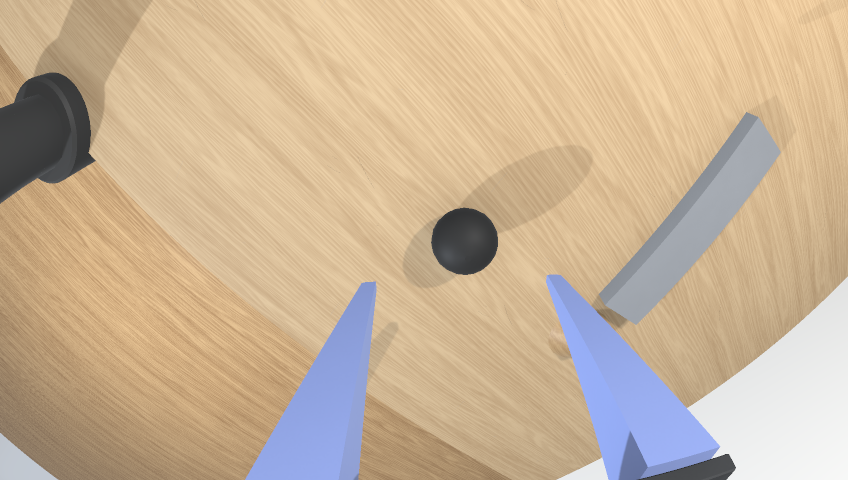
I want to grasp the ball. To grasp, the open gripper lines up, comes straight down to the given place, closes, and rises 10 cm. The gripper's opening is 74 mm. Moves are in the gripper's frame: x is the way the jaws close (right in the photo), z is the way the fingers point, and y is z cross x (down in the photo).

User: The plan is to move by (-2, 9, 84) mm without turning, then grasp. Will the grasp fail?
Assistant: Yes.

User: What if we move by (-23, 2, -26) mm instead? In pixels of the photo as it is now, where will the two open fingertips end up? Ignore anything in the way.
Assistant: (312, 328) and (505, 322)

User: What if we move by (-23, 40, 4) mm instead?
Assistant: (339, 347) and (488, 343)
